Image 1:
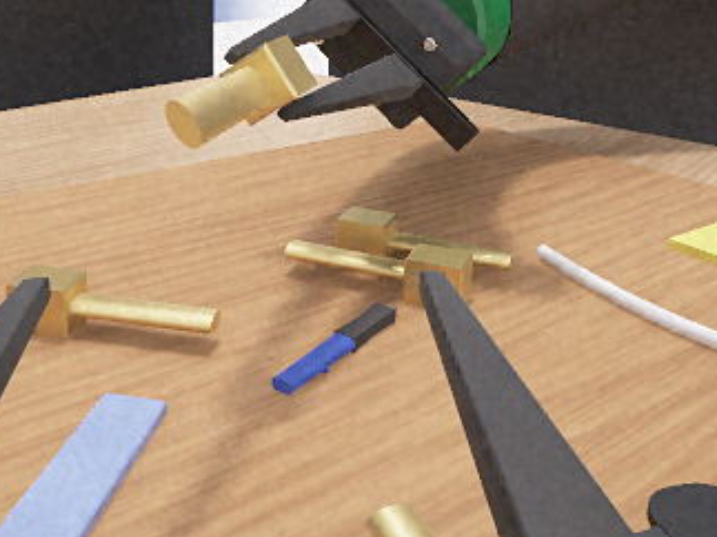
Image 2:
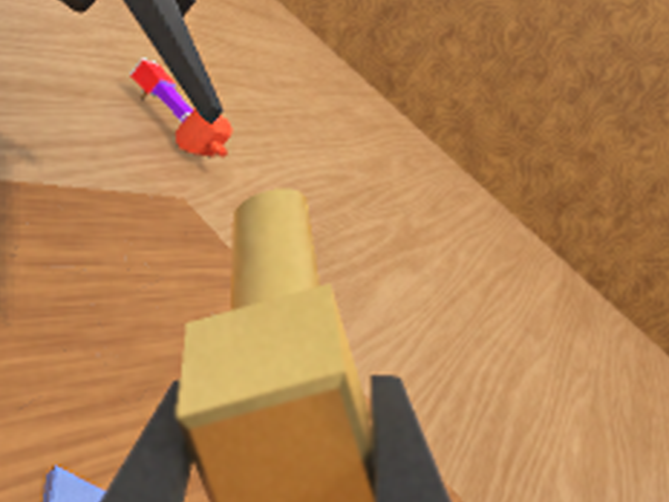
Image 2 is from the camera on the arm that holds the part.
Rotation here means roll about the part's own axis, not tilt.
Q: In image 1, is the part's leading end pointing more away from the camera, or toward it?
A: toward
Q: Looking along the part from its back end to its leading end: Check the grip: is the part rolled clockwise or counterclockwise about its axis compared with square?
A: counterclockwise
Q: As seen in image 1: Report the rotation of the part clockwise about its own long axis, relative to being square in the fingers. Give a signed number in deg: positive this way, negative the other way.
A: +14
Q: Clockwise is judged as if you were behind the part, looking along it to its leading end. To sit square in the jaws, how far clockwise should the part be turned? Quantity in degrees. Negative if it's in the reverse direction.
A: +14
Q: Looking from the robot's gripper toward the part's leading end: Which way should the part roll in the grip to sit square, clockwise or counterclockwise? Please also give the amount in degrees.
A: clockwise, 14 degrees
